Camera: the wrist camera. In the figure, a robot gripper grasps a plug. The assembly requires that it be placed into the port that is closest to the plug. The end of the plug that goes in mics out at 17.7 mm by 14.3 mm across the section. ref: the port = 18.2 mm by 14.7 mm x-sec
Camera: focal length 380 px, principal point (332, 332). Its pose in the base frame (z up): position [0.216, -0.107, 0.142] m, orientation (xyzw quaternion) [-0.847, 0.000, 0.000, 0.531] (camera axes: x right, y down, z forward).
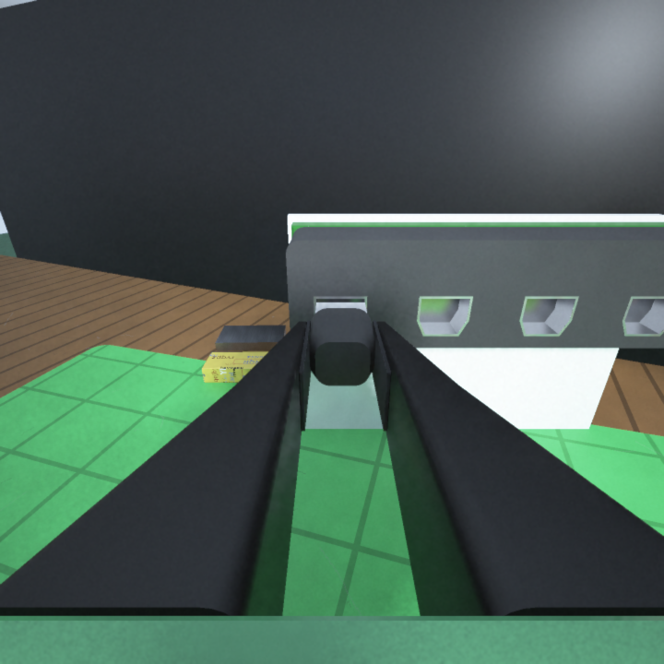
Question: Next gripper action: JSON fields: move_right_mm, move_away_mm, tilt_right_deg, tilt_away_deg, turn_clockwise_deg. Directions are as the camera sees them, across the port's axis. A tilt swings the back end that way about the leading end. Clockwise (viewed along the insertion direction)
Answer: {"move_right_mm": 0.0, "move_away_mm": 0.2, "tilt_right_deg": 0, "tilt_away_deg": 0, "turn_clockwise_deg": 0}
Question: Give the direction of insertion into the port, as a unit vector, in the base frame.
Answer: [0.00, 1.00, 0.00]
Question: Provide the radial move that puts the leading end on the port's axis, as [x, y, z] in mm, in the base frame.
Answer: [0.0, 0.0, -0.2]
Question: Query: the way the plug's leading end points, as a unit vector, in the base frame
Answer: [0.00, 1.00, 0.00]
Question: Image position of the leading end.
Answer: (340, 319)
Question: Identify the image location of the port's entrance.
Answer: (340, 316)
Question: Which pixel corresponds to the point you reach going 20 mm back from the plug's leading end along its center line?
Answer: (341, 344)
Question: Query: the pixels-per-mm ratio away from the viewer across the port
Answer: 2.4
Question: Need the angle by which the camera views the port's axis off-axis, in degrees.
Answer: 24°
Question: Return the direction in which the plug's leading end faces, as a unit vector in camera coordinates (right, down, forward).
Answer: [0.00, -0.44, 0.90]
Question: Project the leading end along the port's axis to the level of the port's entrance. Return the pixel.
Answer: (340, 316)
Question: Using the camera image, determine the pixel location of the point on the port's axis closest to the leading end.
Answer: (340, 320)
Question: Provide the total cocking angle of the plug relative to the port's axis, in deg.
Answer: 0°
